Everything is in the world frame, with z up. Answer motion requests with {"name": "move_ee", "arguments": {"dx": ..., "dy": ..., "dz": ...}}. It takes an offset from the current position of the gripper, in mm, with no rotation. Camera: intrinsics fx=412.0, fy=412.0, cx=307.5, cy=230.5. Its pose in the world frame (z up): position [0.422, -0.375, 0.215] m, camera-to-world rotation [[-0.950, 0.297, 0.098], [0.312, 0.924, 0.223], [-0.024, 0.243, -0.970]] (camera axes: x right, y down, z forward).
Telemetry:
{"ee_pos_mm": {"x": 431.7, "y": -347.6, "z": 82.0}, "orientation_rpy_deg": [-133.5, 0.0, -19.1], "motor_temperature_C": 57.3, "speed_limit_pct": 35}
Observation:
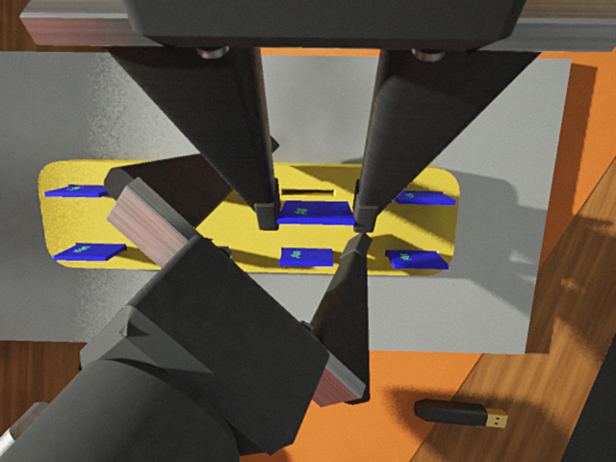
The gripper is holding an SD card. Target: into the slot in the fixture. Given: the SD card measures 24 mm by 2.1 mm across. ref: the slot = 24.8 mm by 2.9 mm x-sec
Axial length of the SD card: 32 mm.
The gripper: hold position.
{"name": "move_ee", "arguments": {"dx": 0.0, "dy": 0.0, "dz": 0.0}}
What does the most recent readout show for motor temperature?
57.3 C
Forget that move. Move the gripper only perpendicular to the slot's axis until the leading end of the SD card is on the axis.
{"name": "move_ee", "arguments": {"dx": 4.3, "dy": 0.1, "dz": 0.0}}
